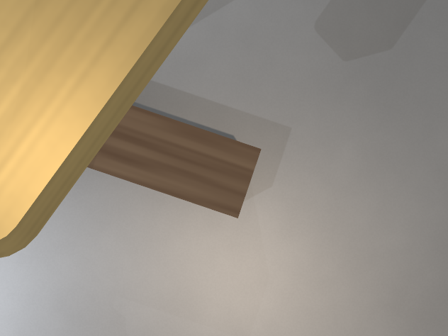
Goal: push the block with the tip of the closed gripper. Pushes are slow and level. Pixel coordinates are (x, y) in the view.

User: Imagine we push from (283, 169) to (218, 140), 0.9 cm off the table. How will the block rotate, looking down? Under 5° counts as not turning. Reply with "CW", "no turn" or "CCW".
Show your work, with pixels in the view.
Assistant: In the view, it goes mostly left.
The center of mass is at (156, 154).
The push's line passes above the center of mass.
Pushing left, above the center of mass, turns it counterclockwise.
Answer: CCW
